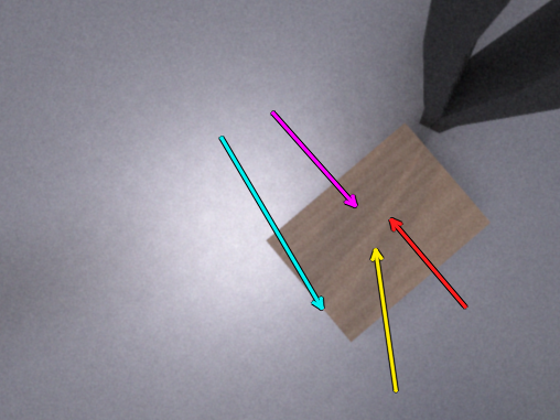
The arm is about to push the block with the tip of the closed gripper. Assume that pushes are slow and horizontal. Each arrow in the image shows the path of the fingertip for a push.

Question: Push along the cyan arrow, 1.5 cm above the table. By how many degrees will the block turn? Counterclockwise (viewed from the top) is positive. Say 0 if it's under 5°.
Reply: 46
